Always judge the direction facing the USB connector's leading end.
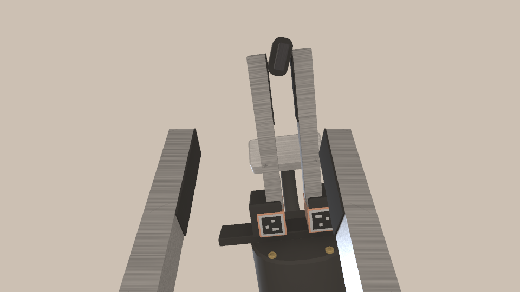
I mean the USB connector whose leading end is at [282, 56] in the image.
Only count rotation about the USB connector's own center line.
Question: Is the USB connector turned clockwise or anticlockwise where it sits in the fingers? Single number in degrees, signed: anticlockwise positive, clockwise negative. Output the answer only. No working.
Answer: -19
